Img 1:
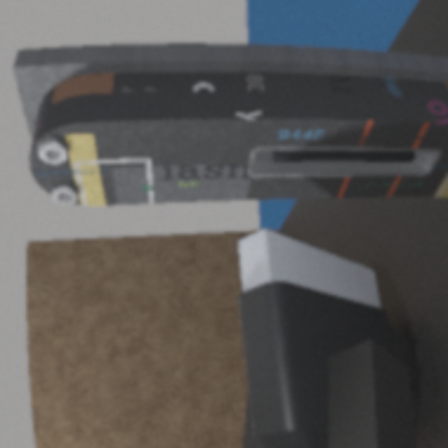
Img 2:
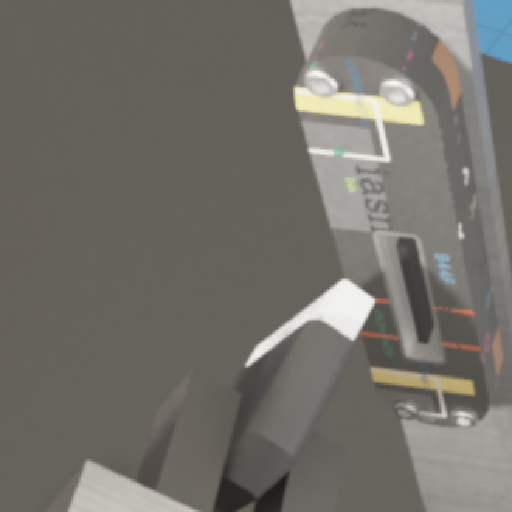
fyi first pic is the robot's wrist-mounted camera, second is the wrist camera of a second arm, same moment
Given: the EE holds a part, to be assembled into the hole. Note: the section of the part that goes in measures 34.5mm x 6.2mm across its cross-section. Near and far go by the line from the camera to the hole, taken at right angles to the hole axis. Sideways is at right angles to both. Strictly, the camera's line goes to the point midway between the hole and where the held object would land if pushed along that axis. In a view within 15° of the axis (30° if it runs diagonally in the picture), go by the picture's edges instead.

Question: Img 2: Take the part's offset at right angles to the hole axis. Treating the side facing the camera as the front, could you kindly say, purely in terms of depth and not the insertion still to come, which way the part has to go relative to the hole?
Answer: Toward the back
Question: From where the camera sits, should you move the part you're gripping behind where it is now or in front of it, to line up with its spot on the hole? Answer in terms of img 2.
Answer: Behind
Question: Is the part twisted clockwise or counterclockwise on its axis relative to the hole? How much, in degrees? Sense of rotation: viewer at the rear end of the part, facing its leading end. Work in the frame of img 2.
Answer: clockwise, 40.3 degrees
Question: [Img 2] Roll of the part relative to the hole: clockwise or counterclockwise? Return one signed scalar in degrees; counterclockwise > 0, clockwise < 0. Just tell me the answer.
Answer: -40.3
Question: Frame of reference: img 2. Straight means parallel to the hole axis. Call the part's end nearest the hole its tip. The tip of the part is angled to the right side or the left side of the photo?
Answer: It is angled to the right side.
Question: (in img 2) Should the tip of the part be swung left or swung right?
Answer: It should be swung left.
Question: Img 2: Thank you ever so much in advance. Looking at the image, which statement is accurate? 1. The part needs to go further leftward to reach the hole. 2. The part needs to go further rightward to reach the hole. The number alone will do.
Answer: 2
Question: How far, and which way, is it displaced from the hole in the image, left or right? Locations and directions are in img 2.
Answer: 14.2 mm left
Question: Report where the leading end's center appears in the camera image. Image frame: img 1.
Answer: [313, 257]
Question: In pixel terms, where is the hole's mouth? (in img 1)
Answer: [347, 162]
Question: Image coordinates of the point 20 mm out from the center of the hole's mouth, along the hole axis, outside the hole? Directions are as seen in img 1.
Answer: [371, 256]
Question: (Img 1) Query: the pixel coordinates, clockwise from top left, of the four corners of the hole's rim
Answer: [255, 150], [439, 151], [426, 173], [251, 174]
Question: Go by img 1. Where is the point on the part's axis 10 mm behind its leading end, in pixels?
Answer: [320, 307]
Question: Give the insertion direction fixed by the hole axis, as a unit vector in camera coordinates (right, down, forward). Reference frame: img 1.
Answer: [-0.21, -0.86, 0.46]
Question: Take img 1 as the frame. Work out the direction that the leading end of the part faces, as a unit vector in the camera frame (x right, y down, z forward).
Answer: [-0.16, -0.92, 0.36]
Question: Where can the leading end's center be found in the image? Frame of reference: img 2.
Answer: [313, 324]
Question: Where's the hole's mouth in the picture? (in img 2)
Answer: [411, 300]
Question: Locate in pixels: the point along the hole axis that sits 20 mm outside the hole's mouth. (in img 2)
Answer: [379, 389]
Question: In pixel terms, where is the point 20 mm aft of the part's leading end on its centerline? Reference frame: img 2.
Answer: [261, 415]
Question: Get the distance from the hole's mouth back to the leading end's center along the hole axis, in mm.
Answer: 12.5 mm
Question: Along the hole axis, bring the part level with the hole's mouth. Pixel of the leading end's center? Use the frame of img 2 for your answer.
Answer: [335, 269]
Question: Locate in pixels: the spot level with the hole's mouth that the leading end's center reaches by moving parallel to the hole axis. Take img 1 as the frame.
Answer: [303, 202]
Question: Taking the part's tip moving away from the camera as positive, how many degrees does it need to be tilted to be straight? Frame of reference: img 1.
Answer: 6.3°
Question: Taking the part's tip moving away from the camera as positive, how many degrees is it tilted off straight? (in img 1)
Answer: -6.3°
